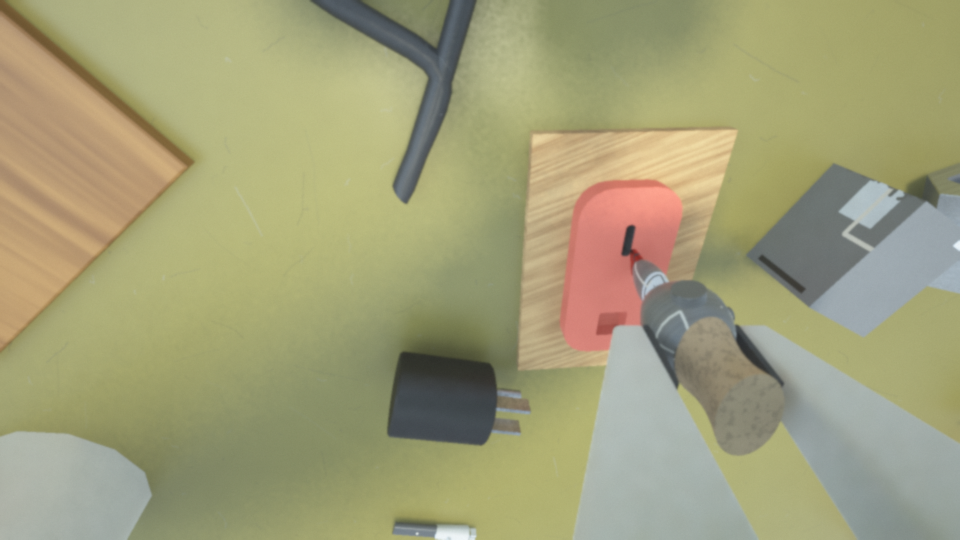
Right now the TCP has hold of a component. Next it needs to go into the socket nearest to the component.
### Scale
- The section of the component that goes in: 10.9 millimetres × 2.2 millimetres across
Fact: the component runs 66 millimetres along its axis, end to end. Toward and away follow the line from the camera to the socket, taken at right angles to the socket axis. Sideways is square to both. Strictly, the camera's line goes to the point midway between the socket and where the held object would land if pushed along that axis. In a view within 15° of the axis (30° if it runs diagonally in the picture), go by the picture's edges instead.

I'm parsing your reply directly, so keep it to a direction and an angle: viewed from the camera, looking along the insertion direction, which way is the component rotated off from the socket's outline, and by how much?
counterclockwise 13°

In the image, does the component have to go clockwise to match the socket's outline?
Yes.

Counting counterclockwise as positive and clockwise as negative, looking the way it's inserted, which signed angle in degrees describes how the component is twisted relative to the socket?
13°

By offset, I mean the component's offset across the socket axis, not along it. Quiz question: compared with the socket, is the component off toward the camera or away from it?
Away from it

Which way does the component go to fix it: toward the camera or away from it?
Toward the camera, 7 mm.

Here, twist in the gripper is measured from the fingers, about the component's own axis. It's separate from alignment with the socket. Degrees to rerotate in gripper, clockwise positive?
+13°

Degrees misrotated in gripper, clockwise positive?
-13°

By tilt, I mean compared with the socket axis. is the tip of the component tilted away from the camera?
yes
